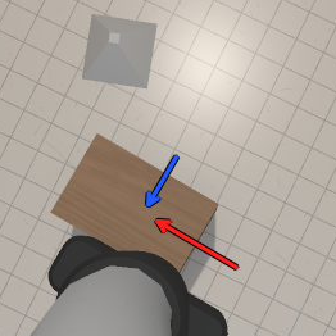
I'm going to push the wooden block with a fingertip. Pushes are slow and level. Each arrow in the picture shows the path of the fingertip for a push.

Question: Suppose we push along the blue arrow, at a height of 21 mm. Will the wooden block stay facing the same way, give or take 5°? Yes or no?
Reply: Yes
